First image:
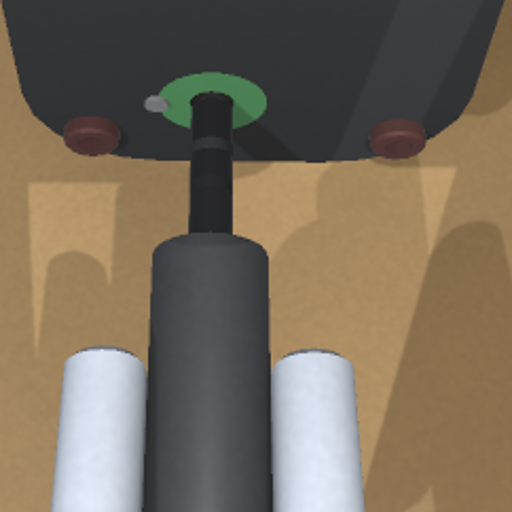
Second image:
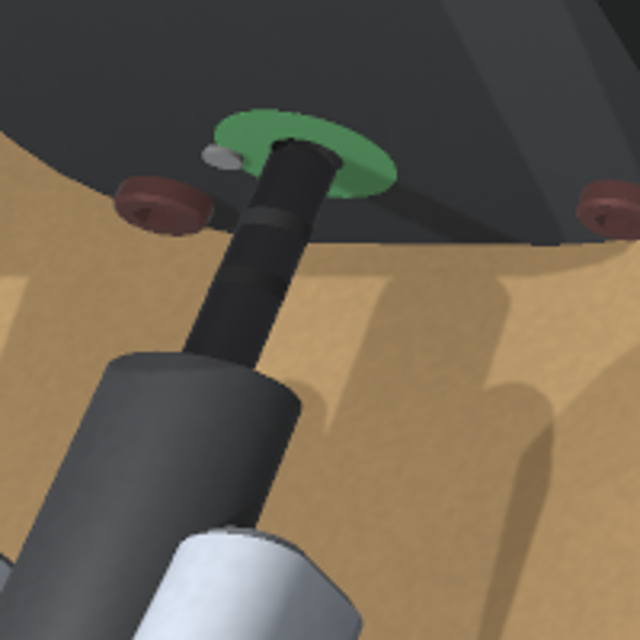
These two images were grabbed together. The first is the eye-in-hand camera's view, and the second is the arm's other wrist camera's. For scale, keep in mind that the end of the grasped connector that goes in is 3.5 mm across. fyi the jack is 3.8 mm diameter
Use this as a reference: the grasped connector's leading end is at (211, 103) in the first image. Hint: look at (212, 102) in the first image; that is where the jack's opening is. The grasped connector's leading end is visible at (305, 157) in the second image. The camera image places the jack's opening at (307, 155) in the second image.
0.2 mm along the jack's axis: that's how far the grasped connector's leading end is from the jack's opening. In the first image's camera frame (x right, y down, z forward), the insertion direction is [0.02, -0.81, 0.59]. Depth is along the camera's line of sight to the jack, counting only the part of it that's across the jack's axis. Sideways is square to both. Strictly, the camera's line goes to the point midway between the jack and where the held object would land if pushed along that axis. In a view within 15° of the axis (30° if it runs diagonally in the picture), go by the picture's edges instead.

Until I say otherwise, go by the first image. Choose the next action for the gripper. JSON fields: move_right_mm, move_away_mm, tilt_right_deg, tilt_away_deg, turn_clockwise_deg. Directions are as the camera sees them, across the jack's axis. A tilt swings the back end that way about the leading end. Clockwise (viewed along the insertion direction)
{"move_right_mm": 0.0, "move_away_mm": 0.0, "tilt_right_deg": 0, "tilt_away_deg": 0, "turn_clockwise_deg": 0}
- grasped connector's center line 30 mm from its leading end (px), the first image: (208, 469)
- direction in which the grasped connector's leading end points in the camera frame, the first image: [0.02, -0.81, 0.59]
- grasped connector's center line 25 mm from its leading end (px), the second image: (114, 602)
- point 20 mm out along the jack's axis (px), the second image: (161, 499)
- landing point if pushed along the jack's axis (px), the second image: (306, 154)
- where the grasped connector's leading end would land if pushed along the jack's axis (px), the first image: (211, 102)
